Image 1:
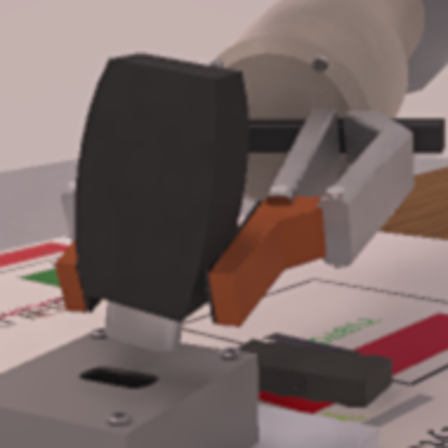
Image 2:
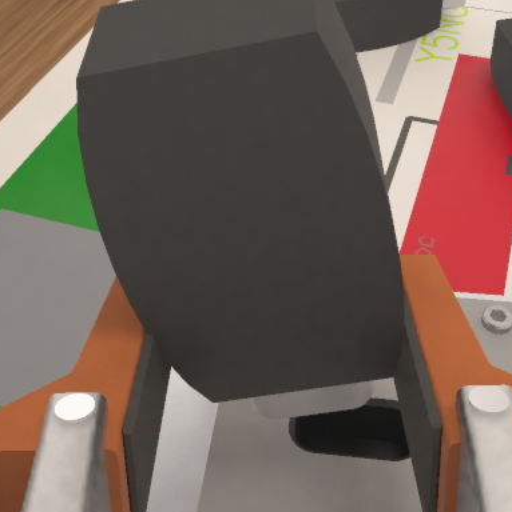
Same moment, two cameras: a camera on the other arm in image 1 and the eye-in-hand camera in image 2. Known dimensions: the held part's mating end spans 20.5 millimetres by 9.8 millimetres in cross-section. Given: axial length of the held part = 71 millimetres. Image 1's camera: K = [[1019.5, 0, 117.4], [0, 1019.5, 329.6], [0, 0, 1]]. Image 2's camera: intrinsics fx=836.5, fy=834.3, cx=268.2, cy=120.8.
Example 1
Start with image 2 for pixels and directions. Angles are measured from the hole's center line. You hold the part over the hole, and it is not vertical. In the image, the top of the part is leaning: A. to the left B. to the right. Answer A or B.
A
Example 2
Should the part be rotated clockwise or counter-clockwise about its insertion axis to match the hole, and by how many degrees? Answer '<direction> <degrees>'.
clockwise 8
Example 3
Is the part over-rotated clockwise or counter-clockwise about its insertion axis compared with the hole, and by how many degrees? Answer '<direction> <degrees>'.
counter-clockwise 8
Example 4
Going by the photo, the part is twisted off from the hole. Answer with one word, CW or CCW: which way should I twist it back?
CW
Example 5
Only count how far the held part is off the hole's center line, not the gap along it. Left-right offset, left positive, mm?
7 mm
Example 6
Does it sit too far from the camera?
No.
